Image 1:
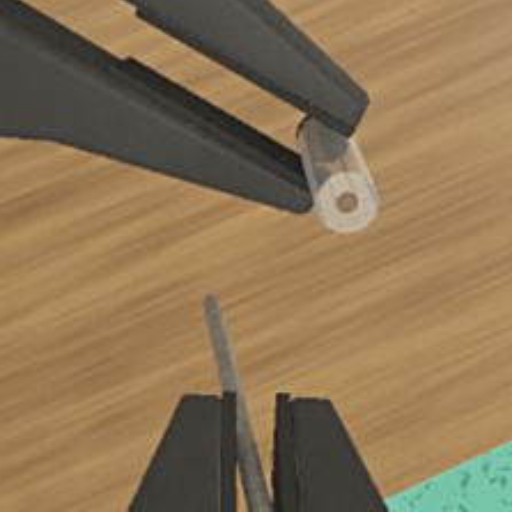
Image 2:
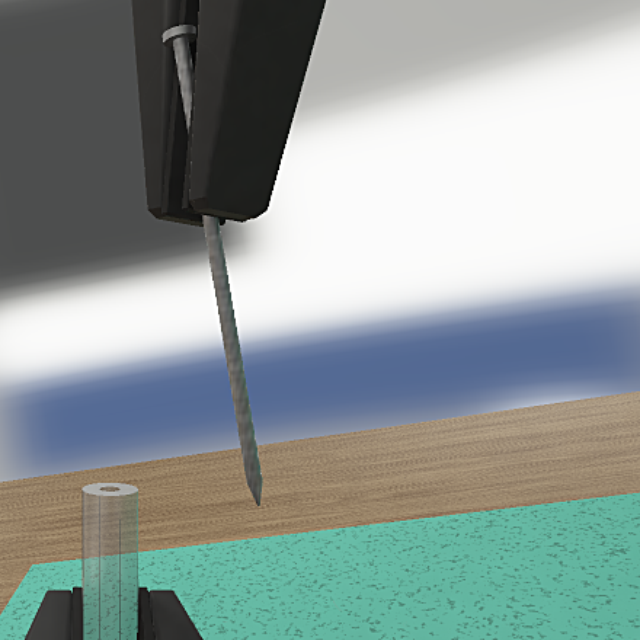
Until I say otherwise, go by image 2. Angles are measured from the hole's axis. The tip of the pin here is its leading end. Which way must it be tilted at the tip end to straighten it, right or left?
left
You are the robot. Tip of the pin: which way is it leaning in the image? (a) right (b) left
a
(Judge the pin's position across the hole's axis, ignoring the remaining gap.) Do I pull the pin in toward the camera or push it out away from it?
Push it out away from the camera, 6.6 mm.
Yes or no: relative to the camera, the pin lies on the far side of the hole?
No
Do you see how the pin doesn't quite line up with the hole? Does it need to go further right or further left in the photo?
It needs to go further left.
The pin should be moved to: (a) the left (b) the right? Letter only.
a
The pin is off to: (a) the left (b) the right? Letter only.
b
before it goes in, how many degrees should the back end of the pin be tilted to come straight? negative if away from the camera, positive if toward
-2°
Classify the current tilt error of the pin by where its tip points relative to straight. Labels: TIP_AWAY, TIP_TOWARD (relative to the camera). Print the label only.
TIP_AWAY
